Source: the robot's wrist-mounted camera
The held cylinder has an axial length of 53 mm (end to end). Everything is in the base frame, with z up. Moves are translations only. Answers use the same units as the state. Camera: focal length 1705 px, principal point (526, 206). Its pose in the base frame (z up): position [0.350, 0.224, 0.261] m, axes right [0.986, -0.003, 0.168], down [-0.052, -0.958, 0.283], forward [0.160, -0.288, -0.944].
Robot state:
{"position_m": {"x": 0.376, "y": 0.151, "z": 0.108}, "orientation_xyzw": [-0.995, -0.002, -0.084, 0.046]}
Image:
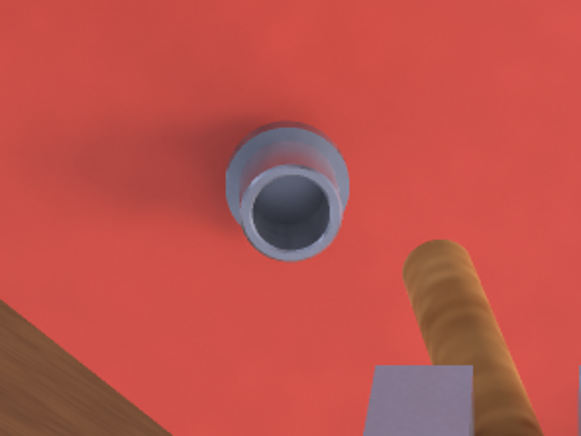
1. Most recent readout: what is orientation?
[-0.995, -0.002, -0.084, 0.046]
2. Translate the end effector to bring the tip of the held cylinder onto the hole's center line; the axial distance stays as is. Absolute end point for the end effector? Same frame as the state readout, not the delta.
{"x": 0.360, "y": 0.145, "z": 0.108}
